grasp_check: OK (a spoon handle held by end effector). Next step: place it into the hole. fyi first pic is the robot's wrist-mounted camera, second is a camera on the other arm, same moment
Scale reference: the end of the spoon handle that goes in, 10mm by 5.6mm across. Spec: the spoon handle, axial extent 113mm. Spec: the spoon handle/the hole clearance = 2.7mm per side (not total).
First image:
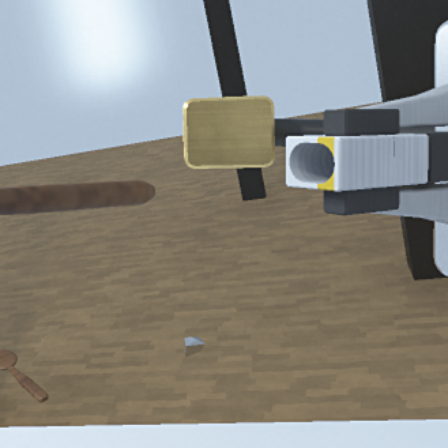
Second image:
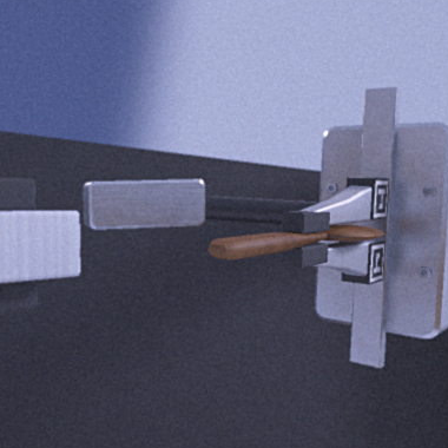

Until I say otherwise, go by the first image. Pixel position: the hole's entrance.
(311, 162)
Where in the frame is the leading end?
(146, 191)
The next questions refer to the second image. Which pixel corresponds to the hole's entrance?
(56, 242)
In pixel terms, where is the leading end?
(217, 250)
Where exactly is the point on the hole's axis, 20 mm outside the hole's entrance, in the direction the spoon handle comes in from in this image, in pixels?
(124, 239)
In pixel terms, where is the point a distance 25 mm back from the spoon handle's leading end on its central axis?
(260, 244)
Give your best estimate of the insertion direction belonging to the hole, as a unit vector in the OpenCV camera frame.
[-0.79, 0.02, -0.62]
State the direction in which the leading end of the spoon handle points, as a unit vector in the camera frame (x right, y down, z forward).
[-0.68, 0.04, -0.73]
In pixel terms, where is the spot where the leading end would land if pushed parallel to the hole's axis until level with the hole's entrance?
(55, 261)
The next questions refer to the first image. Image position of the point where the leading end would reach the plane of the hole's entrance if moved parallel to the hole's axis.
(313, 178)
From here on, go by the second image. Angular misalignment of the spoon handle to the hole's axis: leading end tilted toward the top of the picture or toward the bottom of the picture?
Down
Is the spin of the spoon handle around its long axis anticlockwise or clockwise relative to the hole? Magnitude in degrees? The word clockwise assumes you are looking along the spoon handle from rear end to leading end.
4.6° anticlockwise
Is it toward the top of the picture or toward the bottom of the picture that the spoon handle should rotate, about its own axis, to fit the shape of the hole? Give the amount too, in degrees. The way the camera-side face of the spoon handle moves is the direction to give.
4.6° up
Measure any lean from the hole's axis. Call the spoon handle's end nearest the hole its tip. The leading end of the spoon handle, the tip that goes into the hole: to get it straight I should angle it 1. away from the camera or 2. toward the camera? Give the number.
1
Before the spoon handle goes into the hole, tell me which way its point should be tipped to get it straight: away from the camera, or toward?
Away
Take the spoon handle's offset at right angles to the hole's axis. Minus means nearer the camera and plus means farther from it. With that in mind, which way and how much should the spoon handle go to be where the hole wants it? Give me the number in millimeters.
-1 mm
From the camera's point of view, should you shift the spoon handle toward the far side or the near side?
The near side
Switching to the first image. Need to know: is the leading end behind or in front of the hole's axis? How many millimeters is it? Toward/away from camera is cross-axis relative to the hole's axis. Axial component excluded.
0 mm
